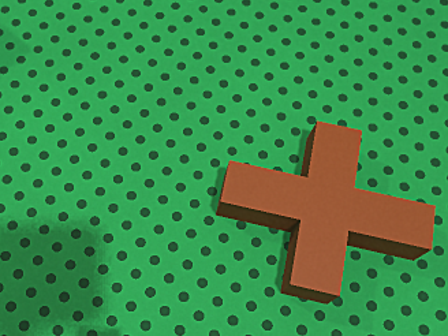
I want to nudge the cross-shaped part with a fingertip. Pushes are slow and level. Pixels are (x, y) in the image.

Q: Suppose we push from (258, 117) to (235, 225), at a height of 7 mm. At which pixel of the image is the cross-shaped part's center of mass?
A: (321, 210)

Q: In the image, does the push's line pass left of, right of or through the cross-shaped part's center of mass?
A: Left of it

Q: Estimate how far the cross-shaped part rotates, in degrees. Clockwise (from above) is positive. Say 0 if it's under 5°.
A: -45
